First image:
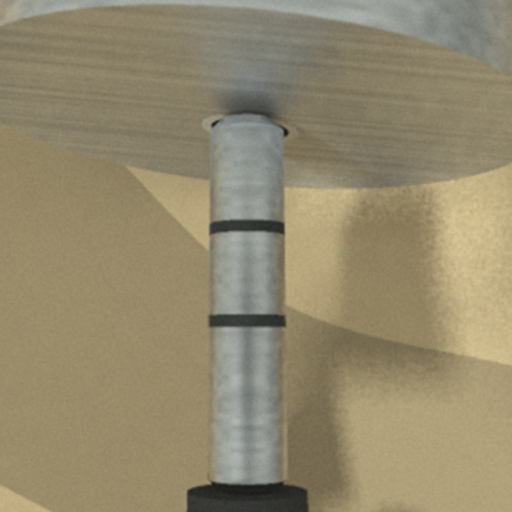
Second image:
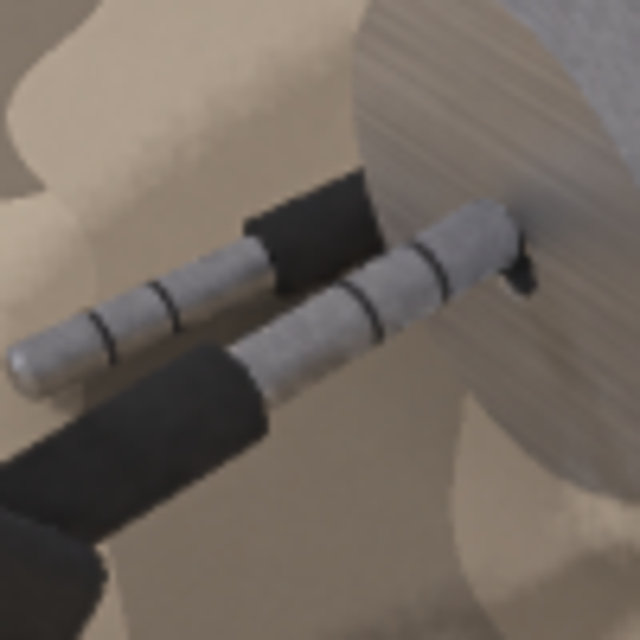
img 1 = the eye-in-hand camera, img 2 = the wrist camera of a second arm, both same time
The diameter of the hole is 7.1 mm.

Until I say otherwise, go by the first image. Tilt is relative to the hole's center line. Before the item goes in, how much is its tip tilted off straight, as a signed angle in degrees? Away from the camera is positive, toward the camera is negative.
-2°
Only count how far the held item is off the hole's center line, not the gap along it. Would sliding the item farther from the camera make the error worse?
No
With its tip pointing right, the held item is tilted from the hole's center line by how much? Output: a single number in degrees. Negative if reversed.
-6
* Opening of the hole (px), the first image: [249, 129]
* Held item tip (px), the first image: [247, 120]
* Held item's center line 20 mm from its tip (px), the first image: [247, 359]
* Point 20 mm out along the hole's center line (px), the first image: [227, 355]
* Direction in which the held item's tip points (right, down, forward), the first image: [0.00, -0.97, 0.25]
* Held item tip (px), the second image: [503, 224]
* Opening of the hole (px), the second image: [513, 260]
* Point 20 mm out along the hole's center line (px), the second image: [325, 352]
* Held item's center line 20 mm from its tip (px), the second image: [327, 333]
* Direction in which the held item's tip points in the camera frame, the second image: [0.71, -0.48, 0.51]
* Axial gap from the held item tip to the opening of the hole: 0.4 mm
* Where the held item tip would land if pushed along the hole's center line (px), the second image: [506, 223]
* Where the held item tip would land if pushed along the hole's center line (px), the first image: [247, 116]
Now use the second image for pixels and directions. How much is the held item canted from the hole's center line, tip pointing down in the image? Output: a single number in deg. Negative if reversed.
-5
